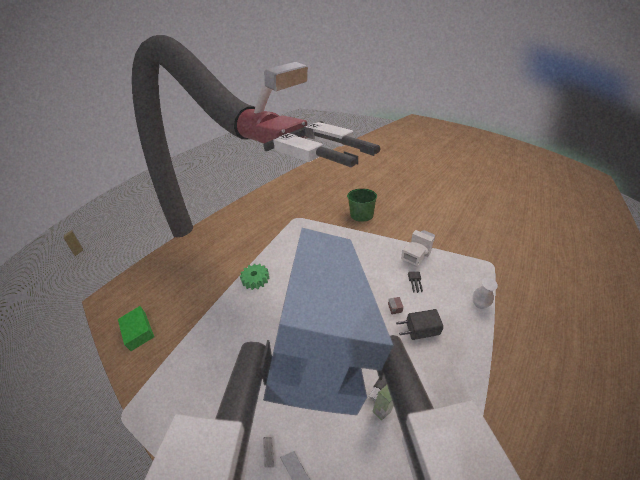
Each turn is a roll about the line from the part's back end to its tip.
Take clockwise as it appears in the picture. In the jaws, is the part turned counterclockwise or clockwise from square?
Clockwise
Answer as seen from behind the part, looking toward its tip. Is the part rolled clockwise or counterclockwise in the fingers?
Clockwise
